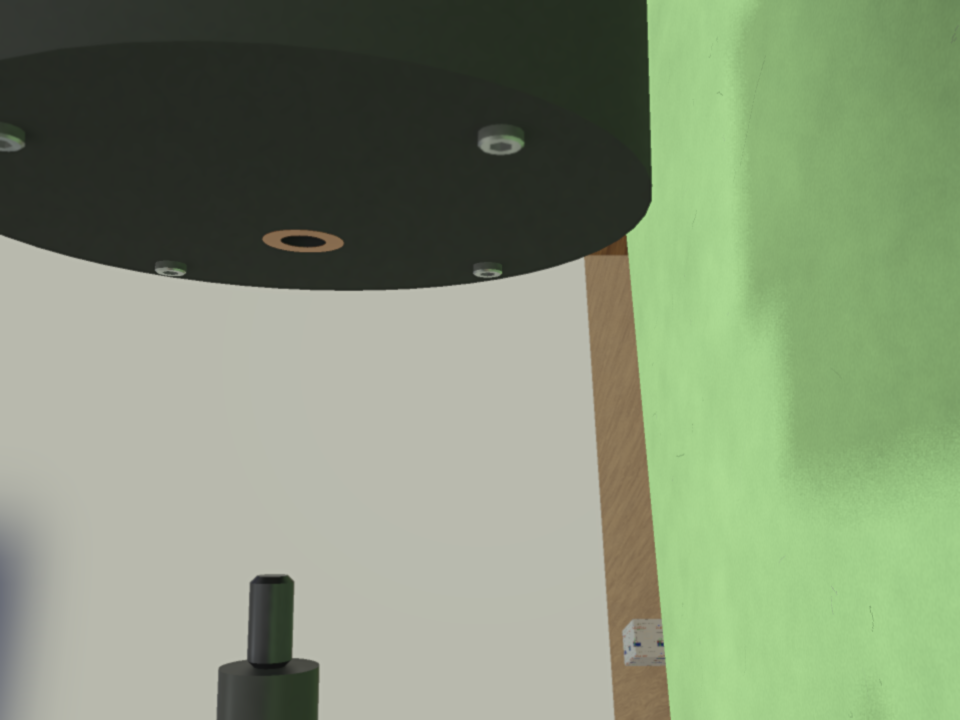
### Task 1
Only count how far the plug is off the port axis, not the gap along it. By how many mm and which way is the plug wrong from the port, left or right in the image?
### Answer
3 mm left
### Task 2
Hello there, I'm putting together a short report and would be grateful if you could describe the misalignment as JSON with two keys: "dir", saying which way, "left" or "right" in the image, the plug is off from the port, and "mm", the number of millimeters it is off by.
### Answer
{"dir": "left", "mm": 3}
